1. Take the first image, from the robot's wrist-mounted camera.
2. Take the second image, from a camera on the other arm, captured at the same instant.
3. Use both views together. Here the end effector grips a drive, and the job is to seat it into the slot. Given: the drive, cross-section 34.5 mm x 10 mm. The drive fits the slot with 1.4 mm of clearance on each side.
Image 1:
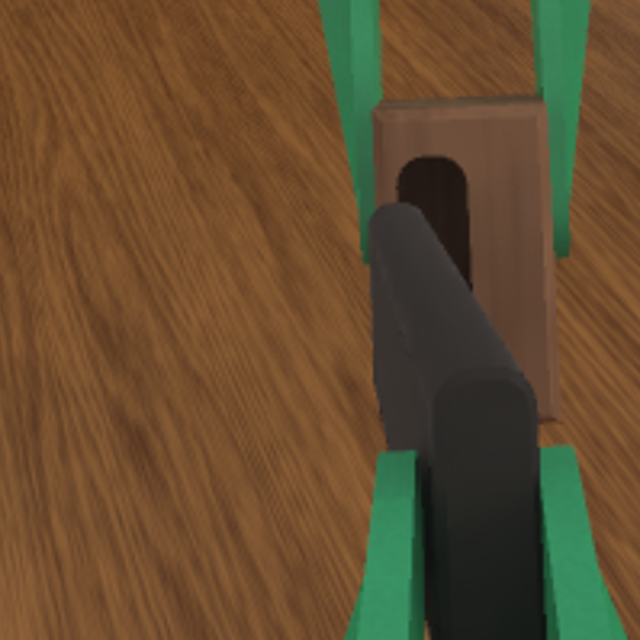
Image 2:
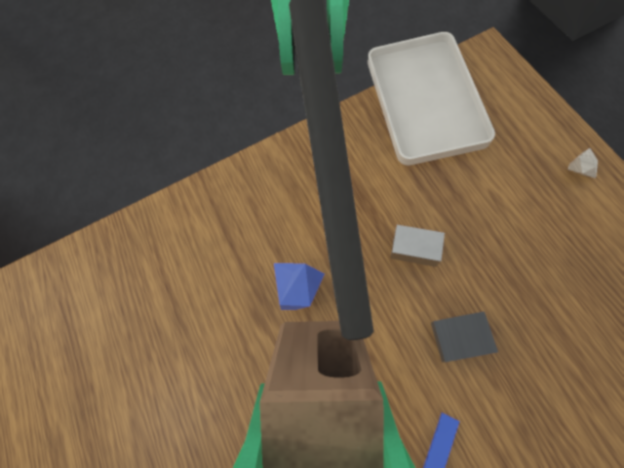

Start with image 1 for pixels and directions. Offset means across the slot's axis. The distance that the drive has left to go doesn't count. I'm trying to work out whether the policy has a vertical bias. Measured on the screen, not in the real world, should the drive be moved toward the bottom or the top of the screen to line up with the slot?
Top
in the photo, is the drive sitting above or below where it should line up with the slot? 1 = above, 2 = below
2
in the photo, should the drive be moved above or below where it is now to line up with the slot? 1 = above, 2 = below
1
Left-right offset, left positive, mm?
6.1 mm
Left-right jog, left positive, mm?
-6.1 mm
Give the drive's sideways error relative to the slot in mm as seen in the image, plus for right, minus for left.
-6.1 mm
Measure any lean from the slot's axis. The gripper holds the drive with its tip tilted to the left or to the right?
The tip is tilted to the left.
